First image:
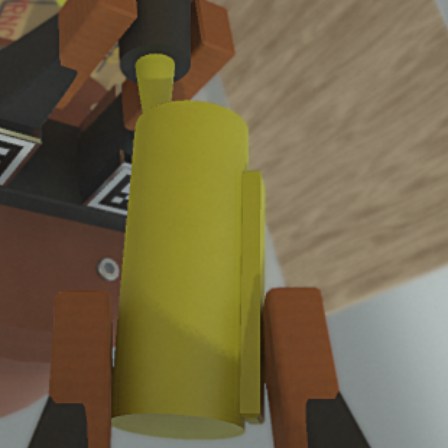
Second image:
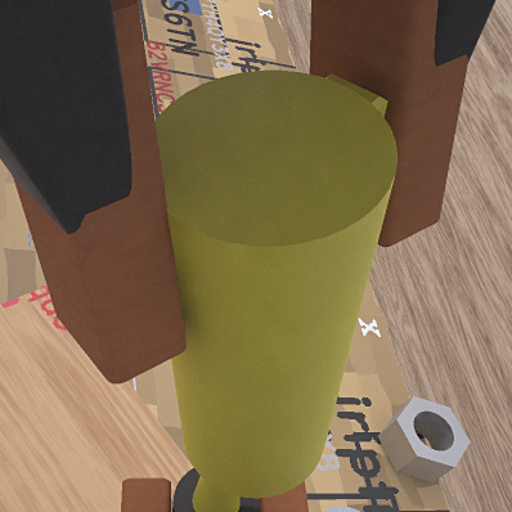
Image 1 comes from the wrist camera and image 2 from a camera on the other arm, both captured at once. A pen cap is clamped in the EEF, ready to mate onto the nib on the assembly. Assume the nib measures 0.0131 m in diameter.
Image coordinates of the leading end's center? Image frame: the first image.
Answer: (191, 130)
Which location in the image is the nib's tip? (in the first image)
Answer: (156, 121)
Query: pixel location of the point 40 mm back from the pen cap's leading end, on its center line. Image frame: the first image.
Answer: (178, 392)
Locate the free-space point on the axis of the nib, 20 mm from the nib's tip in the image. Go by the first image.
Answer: (159, 239)
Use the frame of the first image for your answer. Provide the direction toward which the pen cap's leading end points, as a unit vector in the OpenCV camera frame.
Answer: [0.07, -0.87, 0.48]
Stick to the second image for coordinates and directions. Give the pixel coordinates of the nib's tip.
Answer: (220, 466)
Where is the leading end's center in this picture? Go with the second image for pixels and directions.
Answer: (253, 432)
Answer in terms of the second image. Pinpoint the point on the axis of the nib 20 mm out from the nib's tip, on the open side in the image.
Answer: (232, 377)
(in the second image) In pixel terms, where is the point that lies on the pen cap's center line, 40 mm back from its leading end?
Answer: (265, 197)
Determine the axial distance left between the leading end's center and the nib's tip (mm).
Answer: 2 mm
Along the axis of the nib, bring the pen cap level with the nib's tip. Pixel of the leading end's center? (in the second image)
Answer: (251, 440)
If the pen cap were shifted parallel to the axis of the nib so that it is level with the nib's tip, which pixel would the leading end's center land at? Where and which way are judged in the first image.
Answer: (191, 118)
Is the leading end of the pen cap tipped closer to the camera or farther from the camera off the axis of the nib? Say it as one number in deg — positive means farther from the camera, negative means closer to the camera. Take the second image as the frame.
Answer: +4
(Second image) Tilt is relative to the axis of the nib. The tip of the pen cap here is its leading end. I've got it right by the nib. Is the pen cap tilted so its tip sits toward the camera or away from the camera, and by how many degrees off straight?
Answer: Tip away from the camera, 4°
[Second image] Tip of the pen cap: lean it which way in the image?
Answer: Left
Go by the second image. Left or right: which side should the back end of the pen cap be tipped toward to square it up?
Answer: Right
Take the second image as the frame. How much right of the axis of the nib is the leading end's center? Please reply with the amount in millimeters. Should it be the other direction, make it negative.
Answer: +3
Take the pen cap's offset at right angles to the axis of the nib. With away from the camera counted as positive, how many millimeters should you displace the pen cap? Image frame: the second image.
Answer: -4 mm
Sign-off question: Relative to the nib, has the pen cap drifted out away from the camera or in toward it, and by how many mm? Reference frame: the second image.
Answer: Out away from the camera, 4 mm
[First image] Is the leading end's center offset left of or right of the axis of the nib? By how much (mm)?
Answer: right, 5 mm
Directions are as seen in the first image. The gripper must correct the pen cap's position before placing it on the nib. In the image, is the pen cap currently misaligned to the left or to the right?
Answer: To the right
